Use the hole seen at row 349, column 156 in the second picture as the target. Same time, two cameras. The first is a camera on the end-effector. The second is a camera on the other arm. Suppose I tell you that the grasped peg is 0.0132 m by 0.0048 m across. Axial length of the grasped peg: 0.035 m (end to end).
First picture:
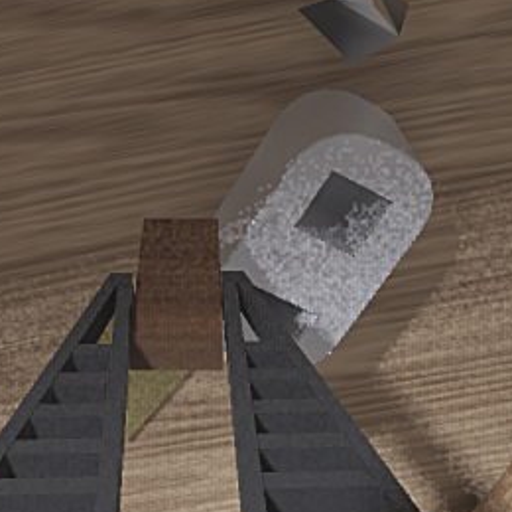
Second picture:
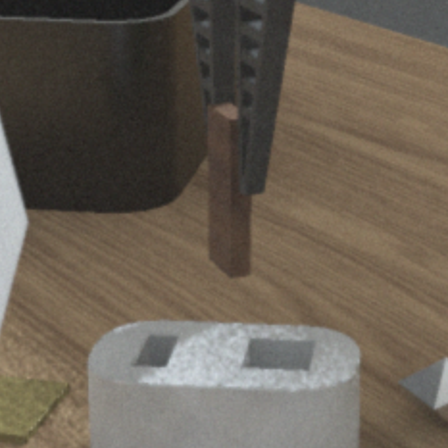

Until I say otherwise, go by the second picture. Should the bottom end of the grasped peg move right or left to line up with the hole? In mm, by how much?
Left, 15 mm
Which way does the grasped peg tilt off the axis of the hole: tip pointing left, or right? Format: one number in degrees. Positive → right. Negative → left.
0
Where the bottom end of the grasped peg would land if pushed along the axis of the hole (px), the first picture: (180, 210)
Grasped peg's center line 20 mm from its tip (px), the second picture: (229, 178)
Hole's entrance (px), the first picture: (274, 312)
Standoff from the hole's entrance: 7 mm
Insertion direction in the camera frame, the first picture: [-0.02, -0.34, 0.94]
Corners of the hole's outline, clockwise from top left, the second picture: (149, 332), (179, 334), (165, 366), (133, 364)
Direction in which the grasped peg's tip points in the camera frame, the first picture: [0.01, -0.32, 0.95]
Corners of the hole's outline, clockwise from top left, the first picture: (250, 284), (315, 315), (298, 339), (234, 308)
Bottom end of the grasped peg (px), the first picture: (181, 230)
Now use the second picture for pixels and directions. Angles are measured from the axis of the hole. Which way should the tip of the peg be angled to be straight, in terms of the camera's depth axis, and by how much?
Away from the camera, 2°
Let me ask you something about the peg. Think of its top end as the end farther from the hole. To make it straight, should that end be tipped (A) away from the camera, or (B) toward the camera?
B
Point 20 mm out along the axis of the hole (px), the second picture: (155, 255)
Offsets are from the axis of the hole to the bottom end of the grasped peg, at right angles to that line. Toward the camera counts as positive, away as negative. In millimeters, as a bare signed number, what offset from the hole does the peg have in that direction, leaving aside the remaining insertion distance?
-25
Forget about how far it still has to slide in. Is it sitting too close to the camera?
No
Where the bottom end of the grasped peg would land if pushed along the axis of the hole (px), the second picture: (229, 296)
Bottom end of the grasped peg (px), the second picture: (229, 267)
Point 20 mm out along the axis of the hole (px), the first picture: (287, 382)
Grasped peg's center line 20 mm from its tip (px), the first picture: (178, 294)
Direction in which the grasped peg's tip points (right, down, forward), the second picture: [-0.02, 0.98, 0.22]
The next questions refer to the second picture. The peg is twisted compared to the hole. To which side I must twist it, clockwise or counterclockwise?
Clockwise
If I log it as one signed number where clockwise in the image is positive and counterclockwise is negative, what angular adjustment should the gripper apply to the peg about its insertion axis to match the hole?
30°
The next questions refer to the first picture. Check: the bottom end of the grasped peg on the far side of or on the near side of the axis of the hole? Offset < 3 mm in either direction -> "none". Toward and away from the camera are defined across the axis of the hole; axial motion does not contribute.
Near side
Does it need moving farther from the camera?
Yes.
